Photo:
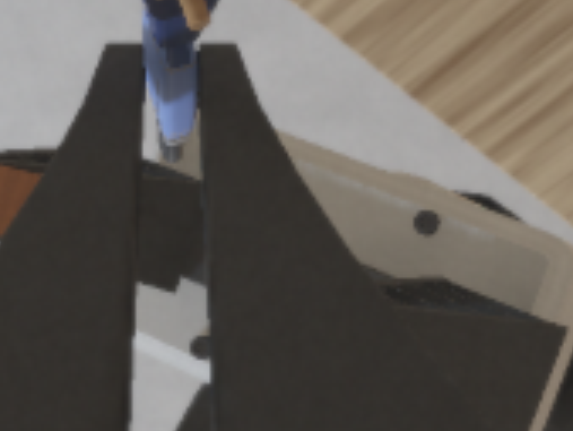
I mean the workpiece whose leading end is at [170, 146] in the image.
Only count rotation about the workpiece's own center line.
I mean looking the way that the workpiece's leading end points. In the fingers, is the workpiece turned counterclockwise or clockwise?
counterclockwise
